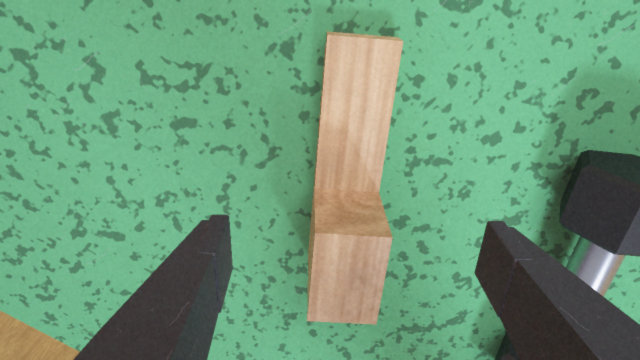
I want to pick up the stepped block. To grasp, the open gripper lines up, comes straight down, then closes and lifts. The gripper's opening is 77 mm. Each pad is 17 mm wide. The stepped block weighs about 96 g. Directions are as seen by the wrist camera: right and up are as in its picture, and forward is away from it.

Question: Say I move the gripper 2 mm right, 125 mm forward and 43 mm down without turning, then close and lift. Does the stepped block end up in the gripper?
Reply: Yes
